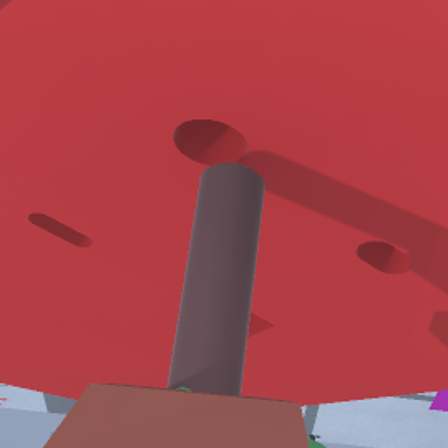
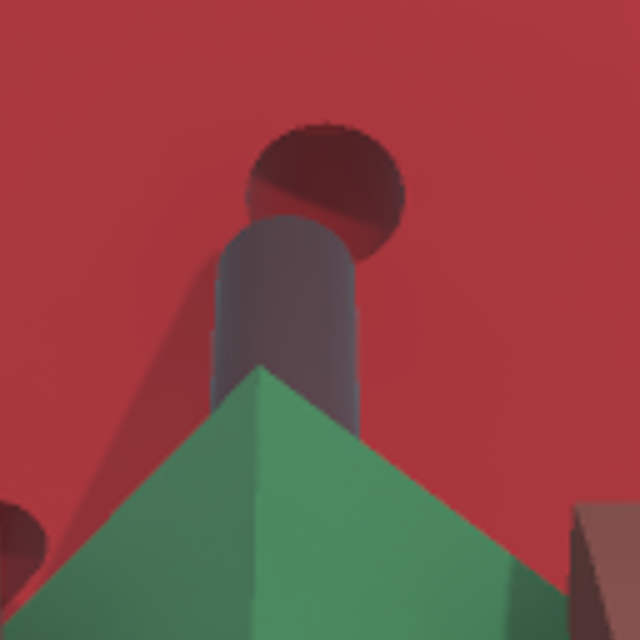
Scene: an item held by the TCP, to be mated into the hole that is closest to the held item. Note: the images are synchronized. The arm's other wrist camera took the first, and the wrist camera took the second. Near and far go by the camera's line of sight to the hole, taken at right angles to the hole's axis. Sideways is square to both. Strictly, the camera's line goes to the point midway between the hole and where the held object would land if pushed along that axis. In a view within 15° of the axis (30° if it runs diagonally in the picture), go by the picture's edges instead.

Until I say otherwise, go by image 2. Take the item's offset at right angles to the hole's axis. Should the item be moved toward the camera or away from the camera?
toward the camera
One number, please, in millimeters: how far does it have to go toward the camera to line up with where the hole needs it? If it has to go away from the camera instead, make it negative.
+2.6 mm
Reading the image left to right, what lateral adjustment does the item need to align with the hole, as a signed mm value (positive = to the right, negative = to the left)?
+1.9 mm
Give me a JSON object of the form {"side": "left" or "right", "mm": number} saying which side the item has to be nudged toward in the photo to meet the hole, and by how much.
{"side": "right", "mm": 1.9}
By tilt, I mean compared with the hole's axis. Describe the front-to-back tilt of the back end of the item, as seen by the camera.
Leaning away from the camera
